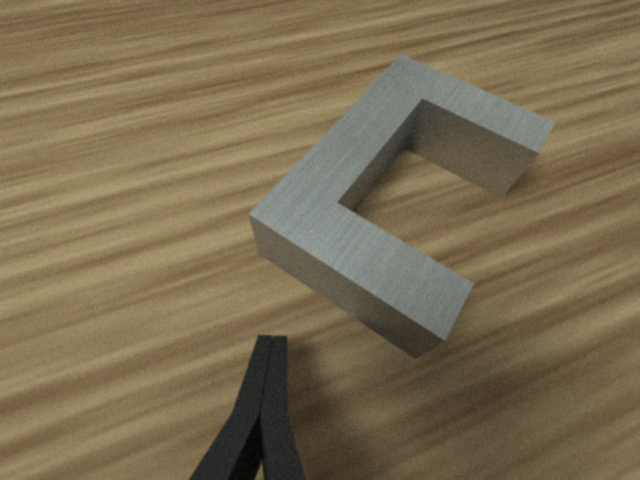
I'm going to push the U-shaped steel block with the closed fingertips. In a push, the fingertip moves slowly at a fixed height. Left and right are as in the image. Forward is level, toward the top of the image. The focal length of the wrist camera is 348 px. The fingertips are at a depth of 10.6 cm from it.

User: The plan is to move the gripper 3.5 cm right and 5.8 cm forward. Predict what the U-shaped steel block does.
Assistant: It slides along with almost no turn.
